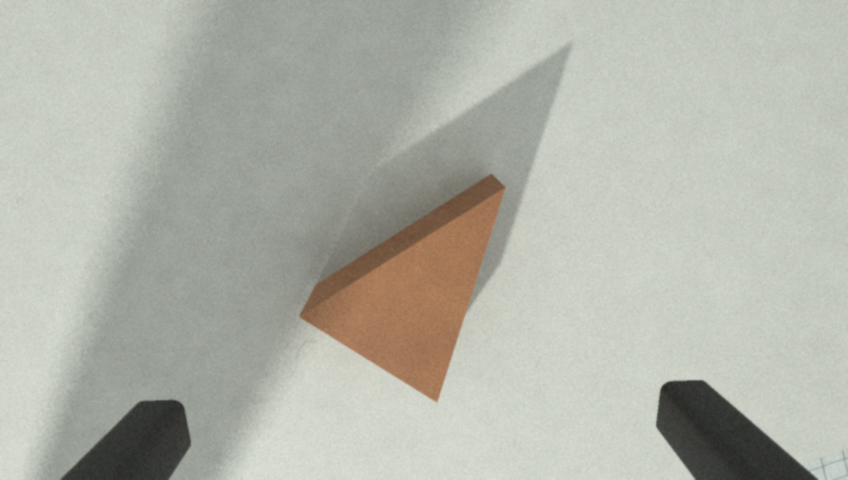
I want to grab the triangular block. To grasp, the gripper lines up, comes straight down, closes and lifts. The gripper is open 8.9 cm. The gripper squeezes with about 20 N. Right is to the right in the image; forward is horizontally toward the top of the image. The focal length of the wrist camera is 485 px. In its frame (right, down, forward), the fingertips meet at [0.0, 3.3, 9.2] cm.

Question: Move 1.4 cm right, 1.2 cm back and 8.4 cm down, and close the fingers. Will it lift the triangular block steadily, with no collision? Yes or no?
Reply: No
